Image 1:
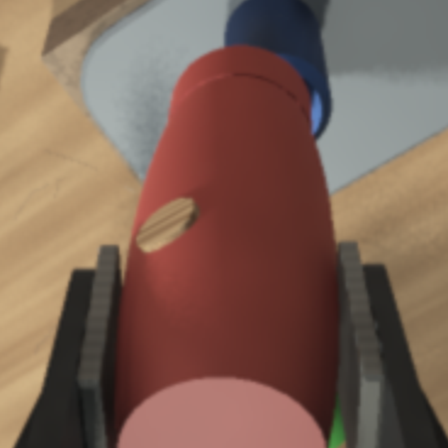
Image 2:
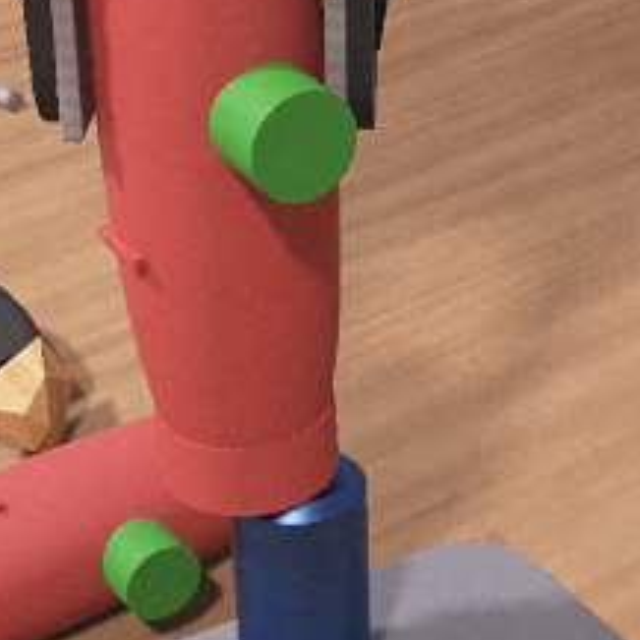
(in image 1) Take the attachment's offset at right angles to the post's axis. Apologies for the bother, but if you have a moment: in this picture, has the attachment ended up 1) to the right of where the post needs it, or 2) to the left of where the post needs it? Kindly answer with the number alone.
2
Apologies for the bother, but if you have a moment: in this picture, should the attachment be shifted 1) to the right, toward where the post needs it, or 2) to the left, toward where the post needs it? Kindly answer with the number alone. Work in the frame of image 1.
1
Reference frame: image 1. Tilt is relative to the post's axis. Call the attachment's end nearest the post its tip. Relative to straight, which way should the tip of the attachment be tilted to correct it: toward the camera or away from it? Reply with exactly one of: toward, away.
away
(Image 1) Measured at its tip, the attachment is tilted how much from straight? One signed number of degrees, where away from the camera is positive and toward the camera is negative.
-2.2°
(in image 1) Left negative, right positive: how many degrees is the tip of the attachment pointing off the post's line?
1.7°
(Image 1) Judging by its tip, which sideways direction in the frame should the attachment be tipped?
Left
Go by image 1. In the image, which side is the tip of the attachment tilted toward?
Right
